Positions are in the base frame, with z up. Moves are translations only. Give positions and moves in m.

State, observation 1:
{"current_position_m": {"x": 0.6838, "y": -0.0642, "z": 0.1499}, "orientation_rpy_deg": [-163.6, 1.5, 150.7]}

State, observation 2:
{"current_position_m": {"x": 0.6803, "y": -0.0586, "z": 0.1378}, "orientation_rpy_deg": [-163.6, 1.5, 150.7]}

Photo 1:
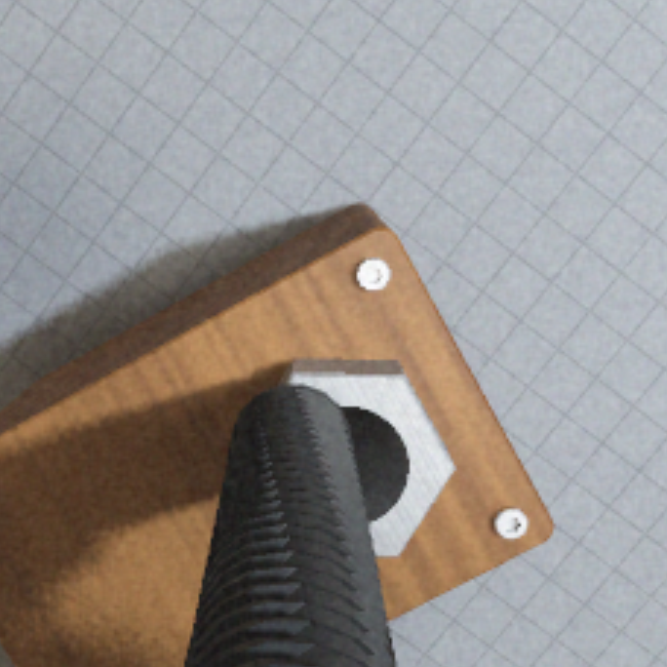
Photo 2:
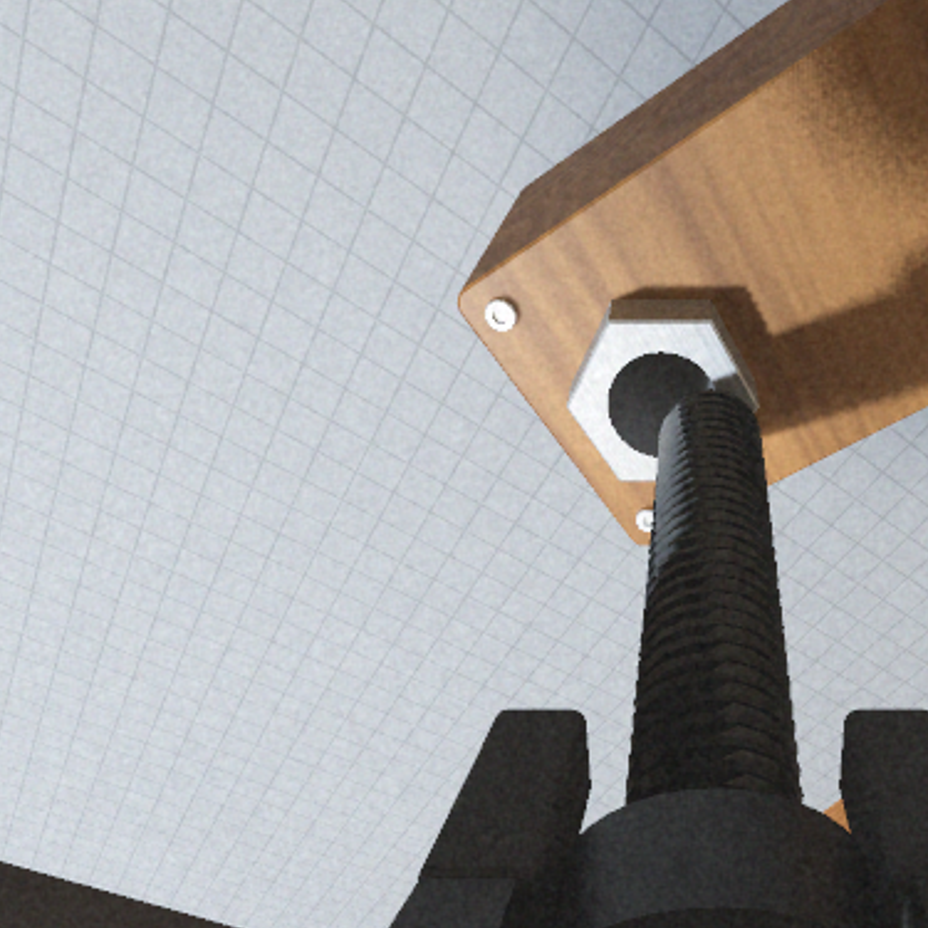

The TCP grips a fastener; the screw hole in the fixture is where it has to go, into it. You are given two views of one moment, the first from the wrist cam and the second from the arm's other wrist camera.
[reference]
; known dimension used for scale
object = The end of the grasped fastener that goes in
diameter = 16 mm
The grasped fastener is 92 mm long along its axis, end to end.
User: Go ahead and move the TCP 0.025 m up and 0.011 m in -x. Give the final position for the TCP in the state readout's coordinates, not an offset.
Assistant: {"x": 0.6693, "y": -0.0586, "z": 0.1628}
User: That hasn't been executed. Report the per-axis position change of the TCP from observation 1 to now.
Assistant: {"x": -0.0035, "y": 0.0056, "z": -0.0121}
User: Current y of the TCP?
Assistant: -0.0586 m
